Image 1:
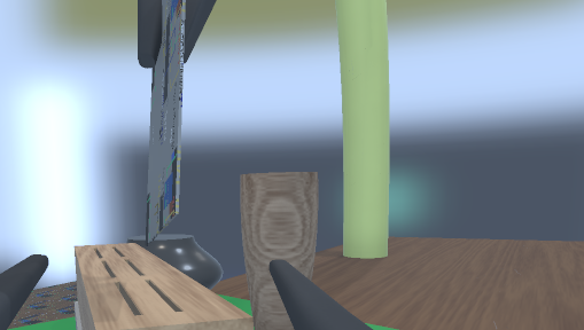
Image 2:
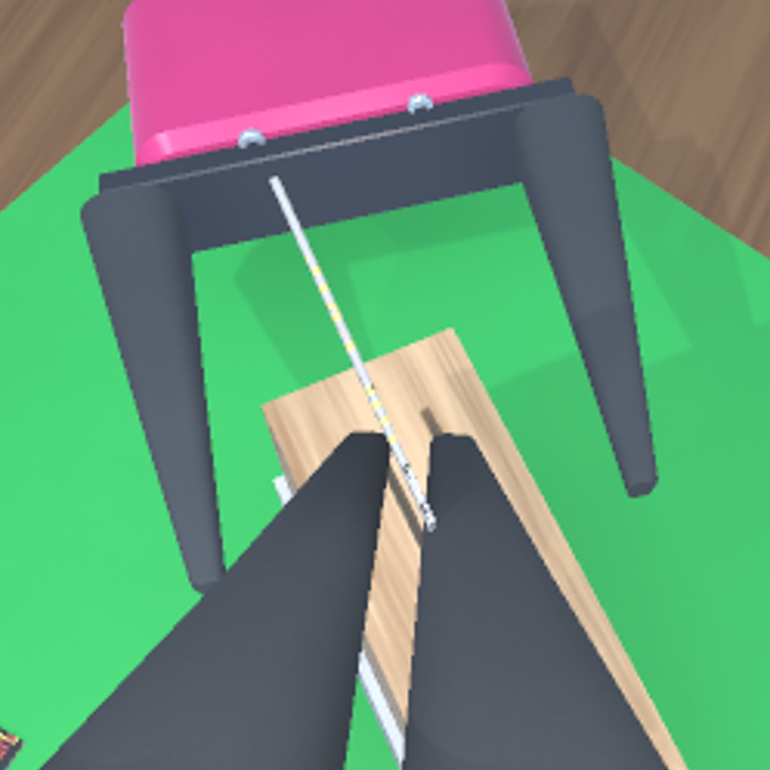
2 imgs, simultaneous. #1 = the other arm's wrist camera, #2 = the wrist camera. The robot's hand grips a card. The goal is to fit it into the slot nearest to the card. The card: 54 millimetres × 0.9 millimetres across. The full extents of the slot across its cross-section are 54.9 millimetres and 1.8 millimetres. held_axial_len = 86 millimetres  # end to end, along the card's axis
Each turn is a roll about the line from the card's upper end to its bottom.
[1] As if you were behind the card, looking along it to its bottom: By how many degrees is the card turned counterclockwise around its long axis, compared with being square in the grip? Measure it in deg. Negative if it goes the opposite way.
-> +25.7
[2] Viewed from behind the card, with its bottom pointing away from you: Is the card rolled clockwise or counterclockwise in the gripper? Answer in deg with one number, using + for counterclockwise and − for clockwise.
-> +25.7
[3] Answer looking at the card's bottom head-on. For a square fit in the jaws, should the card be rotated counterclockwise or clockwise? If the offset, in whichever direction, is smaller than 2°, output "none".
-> counterclockwise
